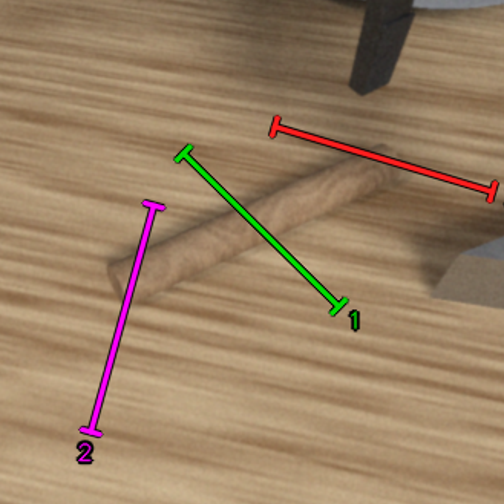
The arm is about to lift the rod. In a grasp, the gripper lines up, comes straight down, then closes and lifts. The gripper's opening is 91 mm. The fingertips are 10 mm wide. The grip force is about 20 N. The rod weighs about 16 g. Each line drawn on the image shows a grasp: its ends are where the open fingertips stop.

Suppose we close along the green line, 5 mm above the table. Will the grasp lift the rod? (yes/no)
yes
